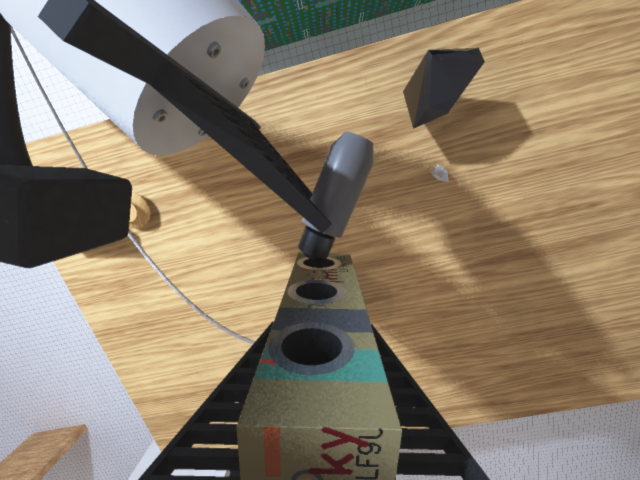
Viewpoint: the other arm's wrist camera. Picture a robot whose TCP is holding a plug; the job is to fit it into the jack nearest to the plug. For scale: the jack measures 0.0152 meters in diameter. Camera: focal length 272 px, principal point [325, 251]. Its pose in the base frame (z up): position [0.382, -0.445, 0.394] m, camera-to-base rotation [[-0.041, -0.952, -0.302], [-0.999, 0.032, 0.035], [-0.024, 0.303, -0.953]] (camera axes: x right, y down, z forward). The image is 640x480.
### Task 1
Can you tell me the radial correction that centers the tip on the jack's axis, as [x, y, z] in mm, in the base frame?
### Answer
[-0.4, -3.6, -3.5]
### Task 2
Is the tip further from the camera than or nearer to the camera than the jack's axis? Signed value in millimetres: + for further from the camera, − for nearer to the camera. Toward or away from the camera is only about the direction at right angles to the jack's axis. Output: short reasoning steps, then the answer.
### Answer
Tip at [311, 255], jack at [318, 262]
Gap along the axis ≈ 4.5 mm
Pushed straight in, it lands at [310, 264]
Its miss has a component of 2.2 px nearer to the camera
Scale that way ≈ 0.67 px/mm
Offset = 2.2 / 0.67 = 3.3 mm
Final answer: -3.3
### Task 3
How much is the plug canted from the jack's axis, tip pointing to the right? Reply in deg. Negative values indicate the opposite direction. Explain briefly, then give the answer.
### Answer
Tip at [311, 255]
50 mm back along its center line: [355, 148]
If it were straight, that would be at [312, 139]
The difference has a component of 42.5 px to the right
At about 2.42 px/mm, that's 42.5 / 2.42 = 17.6 mm
Its rear end leans asin(17.6 / 50) = 21° that way, so its tip points to the left
Final answer: -21
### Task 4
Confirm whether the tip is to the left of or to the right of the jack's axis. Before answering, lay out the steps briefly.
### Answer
Tip at [311, 255], jack at [318, 262]
Gap along the axis ≈ 4.5 mm
Pushed straight in, it lands at [310, 264]
Its miss has a component of 8.0 px to the left
Scale that way ≈ 2.12 px/mm
Offset = 8.0 / 2.12 = 3.8 mm
Final answer: Left
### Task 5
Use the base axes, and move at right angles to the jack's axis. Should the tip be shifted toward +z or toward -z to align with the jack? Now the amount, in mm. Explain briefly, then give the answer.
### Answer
Move to the right ≈ 3.8 mm, along [-0.07, -1.00, -0.06]
Move further from the camera ≈ 3.3 mm, along [-0.03, 0.06, -1.00]
z: 3.8 × -0.06 + 3.3 × -1.0 = -3.5 mm
Final answer: 3.5 mm -z
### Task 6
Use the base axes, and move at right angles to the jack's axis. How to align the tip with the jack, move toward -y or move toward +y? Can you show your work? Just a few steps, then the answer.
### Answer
Move to the right ≈ 3.8 mm, along [-0.07, -1.00, -0.06]
Move further from the camera ≈ 3.3 mm, along [-0.03, 0.06, -1.00]
y: 3.8 × -1.0 + 3.3 × 0.06 = -3.6 mm
Final answer: -y
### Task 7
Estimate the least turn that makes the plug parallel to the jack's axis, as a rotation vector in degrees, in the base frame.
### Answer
[1, 0, 21]
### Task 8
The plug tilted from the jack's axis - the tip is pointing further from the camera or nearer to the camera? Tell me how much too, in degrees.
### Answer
2° further
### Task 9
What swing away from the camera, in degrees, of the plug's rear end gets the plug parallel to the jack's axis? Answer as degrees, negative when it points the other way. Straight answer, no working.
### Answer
2
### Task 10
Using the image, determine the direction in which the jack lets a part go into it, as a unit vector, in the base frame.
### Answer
[-1.00, 0.07, 0.03]
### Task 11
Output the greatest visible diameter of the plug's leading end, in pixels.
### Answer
22
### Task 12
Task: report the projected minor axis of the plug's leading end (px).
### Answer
7
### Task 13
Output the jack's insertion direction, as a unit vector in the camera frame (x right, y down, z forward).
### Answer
[-0.03, 0.96, 0.27]
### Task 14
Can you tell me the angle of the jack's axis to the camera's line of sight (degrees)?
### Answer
72
